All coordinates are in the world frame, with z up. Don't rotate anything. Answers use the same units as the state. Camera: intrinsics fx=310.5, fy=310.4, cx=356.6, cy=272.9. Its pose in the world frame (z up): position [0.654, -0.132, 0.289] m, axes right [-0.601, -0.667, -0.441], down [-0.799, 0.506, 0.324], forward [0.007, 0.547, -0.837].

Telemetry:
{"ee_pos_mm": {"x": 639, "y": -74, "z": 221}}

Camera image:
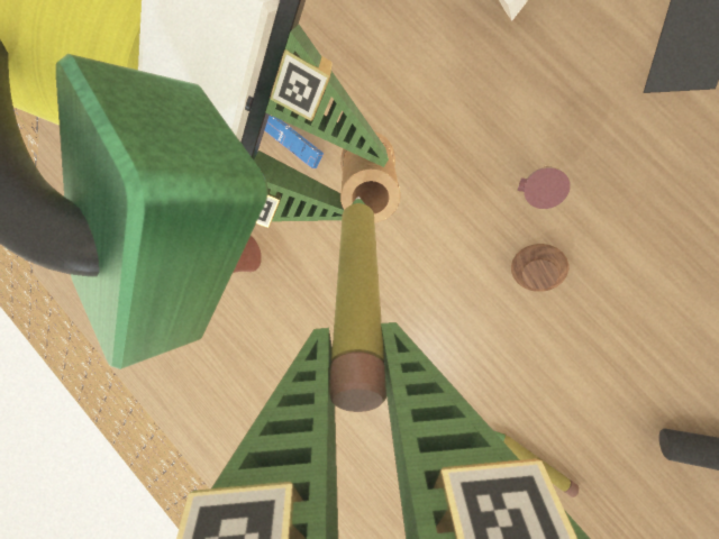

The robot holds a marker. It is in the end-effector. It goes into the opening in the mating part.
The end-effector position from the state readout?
{"x": 639, "y": -74, "z": 221}

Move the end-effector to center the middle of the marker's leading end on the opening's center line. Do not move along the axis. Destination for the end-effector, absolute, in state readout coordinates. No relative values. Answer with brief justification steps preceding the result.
Now at {"x": 639, "y": -74, "z": 221}
Move by {"x": -5, "y": -2, "z": -3}
x: 639 - 5 = 634
y: -74 - 2 = -76
z: 221 - 3 = 218
Final answer: {"x": 634, "y": -76, "z": 218}
